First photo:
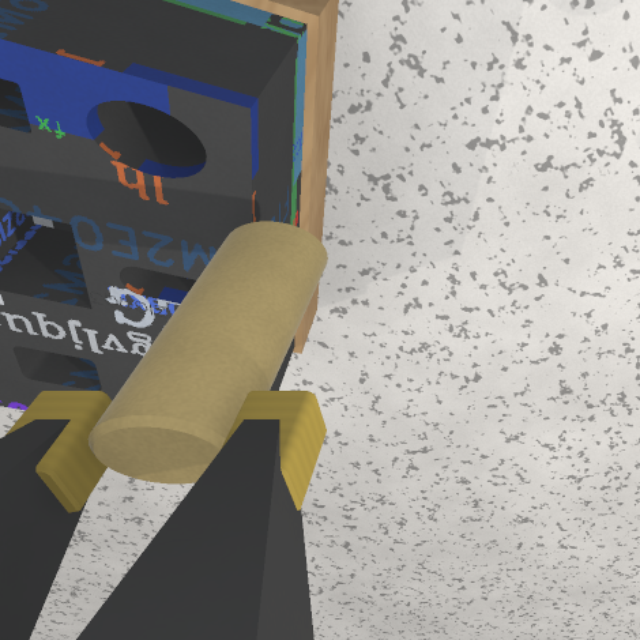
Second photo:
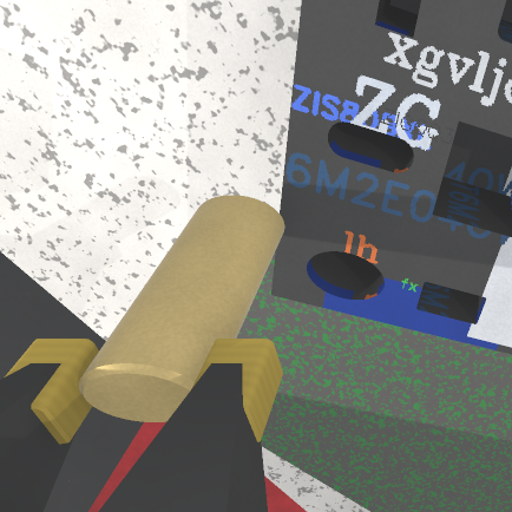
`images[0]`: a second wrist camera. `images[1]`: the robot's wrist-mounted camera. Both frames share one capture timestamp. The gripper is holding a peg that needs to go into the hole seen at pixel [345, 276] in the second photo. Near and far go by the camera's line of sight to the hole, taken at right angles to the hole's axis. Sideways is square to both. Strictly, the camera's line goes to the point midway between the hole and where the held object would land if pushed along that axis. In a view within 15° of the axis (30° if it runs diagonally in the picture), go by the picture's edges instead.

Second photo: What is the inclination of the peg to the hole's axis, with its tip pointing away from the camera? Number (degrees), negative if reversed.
-3
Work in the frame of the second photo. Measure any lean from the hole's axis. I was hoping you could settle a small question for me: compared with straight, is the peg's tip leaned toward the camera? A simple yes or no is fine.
Yes
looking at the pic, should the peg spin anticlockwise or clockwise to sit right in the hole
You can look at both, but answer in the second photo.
clockwise
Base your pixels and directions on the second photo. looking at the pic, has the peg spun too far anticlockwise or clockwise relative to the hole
anticlockwise
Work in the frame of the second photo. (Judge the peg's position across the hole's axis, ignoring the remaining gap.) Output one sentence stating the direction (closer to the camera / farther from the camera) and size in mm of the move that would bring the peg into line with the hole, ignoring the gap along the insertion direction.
Move it 5.9 mm farther from the camera.
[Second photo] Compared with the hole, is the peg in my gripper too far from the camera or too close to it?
It's too close to the camera.
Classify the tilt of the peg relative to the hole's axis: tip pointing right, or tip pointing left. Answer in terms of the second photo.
left
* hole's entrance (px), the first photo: (147, 141)
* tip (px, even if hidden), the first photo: (278, 250)
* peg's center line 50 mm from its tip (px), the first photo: (188, 408)
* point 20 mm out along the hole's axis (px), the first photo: (104, 192)
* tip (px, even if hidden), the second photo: (241, 220)
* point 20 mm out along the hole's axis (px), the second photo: (332, 317)
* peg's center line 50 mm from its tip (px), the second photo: (164, 357)
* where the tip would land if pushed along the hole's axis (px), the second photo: (251, 207)
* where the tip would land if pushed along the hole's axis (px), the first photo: (286, 231)
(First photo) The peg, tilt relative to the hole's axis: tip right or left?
right
